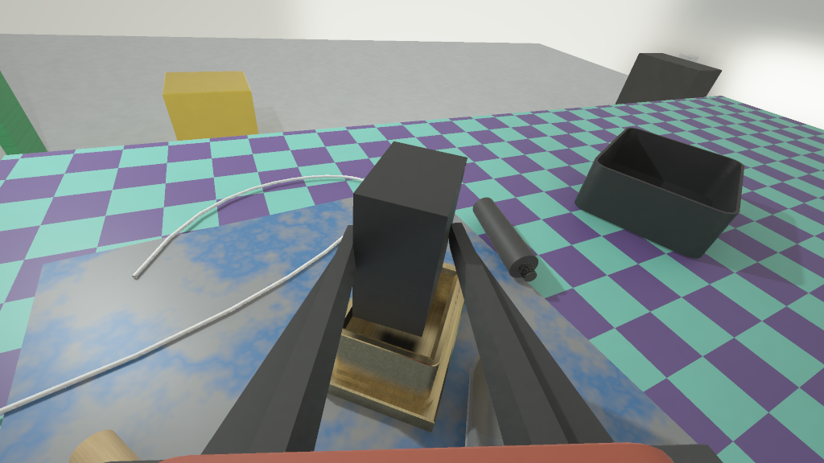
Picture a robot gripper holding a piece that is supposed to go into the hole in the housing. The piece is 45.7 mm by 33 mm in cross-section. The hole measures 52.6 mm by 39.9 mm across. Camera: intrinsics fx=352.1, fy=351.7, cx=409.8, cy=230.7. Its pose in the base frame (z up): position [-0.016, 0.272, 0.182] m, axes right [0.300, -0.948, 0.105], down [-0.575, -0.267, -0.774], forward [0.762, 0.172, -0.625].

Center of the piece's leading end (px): x=401, y=290
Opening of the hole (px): x=405, y=297
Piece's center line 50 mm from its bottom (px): x=411, y=209
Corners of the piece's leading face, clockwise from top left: x=384, y=253, x=441, y=268, x=421, y=337, x=352, y=316
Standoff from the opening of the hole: 1.3 mm
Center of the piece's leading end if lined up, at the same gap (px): x=405, y=295
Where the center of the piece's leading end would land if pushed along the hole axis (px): x=400, y=292
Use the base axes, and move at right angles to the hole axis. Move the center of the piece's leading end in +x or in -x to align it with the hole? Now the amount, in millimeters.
-x, 2.2 mm
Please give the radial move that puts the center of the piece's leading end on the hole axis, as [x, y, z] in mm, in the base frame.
[-2.2, -3.2, 0.0]
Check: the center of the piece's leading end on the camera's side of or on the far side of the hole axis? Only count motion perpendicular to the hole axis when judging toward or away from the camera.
Far side
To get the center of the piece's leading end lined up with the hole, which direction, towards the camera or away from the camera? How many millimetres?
Towards, 2.8 mm
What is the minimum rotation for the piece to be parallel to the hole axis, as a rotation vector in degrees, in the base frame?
[0, 0, 0]
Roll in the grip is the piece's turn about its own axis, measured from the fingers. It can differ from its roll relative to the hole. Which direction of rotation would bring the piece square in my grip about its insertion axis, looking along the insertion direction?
Counterclockwise
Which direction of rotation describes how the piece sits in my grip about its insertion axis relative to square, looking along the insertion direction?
Clockwise
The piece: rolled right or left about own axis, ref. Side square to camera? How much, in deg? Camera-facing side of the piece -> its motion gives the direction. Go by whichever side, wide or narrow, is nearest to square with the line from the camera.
Left, 10.8°
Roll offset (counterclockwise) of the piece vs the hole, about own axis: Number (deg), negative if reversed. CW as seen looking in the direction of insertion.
+2.1
